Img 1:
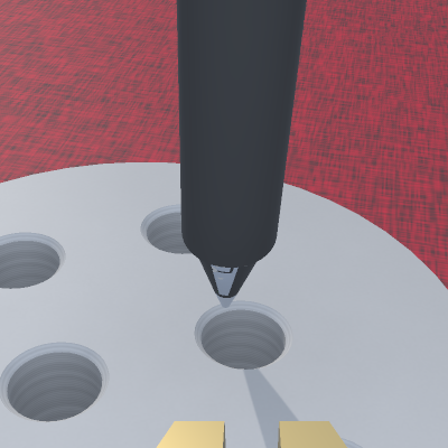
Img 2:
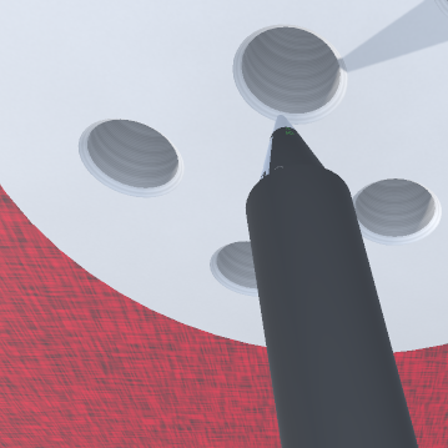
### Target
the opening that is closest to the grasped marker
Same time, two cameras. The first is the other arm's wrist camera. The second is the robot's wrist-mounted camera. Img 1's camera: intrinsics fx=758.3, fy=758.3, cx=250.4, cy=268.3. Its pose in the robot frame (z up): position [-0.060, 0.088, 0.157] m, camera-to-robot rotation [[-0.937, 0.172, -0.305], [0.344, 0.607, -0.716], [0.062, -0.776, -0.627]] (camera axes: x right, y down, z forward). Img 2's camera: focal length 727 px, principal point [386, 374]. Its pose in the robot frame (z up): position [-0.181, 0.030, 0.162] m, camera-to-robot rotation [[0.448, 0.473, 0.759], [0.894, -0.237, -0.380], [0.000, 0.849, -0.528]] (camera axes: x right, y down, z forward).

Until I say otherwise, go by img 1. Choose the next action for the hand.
Swing the grasped marker's rear end 12° away from the camera, pivoting on its leading end. Move the grasped marker 4.5 mm right and 2.4 mm towards the camera. Then guide it straight in.
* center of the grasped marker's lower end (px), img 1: [225, 304]
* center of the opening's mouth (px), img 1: [243, 333]
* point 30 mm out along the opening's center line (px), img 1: [252, 226]
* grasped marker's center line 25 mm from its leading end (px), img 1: [229, 230]
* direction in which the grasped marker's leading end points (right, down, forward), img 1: [-0.06, 0.63, 0.78]
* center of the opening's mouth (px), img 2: [290, 77]
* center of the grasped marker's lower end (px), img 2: [280, 118]
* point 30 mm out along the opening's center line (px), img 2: [278, 186]
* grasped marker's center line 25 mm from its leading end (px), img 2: [299, 207]
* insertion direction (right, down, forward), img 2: [0.00, -0.85, 0.53]
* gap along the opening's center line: 6.3 mm
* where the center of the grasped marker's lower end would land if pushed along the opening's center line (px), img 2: [283, 98]
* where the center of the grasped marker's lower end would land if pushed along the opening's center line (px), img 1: [224, 324]
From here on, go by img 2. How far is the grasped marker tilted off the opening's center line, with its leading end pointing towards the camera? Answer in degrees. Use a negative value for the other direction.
-4
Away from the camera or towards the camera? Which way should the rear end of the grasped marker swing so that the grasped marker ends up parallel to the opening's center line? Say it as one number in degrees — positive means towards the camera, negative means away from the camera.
-4
